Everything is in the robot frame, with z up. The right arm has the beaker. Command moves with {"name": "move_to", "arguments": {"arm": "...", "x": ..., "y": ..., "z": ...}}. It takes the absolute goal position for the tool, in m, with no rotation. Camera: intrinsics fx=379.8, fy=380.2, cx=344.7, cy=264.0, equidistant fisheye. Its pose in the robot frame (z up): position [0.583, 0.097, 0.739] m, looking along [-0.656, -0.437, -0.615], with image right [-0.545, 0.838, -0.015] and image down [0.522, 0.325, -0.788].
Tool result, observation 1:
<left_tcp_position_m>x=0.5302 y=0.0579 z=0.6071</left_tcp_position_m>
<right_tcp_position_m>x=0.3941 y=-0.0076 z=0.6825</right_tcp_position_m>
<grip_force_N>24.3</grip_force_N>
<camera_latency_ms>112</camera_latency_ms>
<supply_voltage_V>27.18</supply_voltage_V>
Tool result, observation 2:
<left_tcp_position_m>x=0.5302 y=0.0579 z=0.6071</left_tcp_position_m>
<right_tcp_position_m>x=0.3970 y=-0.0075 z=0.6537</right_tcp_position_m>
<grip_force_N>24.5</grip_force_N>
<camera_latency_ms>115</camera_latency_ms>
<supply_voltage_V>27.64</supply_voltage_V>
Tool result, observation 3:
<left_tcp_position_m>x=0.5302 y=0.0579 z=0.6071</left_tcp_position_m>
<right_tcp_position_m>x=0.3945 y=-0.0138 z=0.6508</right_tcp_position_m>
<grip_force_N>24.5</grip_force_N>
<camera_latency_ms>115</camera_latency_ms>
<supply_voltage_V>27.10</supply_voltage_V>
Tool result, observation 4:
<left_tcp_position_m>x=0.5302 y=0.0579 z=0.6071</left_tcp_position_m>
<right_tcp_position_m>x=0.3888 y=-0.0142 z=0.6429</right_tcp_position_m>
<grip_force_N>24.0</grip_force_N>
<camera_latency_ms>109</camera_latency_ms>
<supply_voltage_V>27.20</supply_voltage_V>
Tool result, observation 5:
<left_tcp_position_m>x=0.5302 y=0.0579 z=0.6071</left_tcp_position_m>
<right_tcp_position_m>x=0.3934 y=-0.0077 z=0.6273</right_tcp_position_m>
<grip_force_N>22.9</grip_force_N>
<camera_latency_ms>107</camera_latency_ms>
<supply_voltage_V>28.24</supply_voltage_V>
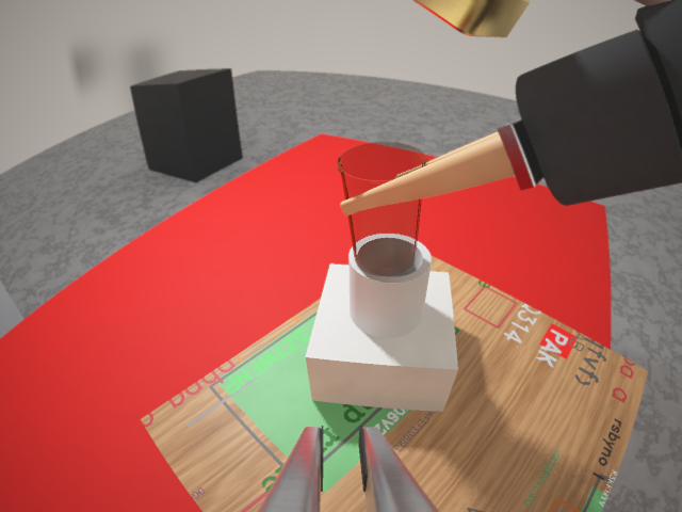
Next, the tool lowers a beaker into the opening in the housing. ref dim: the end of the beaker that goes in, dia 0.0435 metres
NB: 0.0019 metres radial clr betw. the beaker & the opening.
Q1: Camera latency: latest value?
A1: 107 ms

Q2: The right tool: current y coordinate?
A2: -0.0077 m
